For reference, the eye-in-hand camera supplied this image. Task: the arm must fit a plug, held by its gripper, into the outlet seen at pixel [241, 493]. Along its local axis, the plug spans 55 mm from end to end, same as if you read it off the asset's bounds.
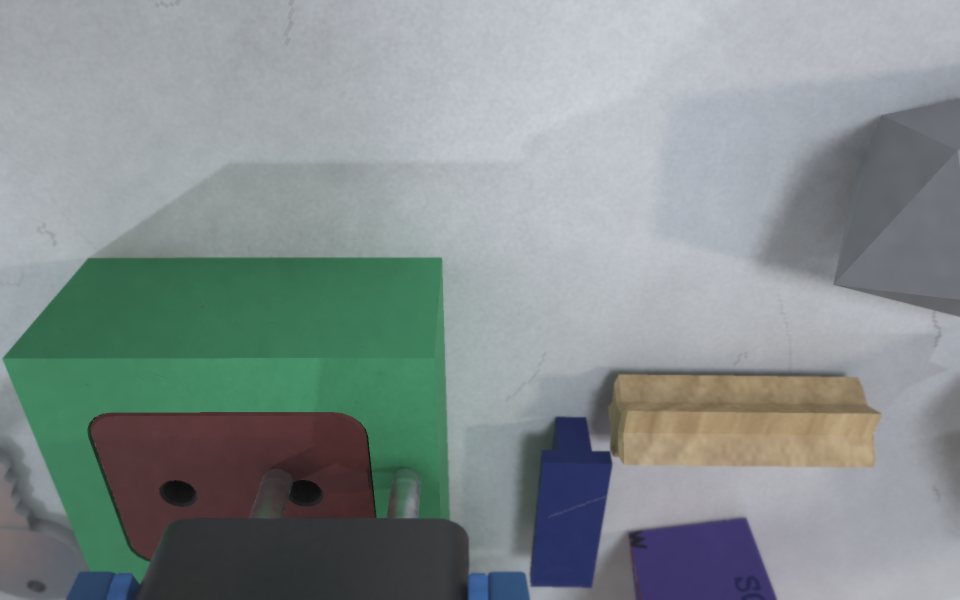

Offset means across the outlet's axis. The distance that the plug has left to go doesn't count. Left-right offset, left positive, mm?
-13.8 mm
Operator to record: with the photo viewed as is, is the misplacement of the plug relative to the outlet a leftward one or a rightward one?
Rightward
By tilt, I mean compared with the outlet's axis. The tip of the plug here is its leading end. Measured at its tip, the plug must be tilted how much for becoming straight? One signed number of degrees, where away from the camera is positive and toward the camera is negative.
-1.7°
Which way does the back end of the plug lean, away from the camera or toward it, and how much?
Toward the camera, 1.7 degrees.
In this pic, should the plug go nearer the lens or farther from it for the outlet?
Farther
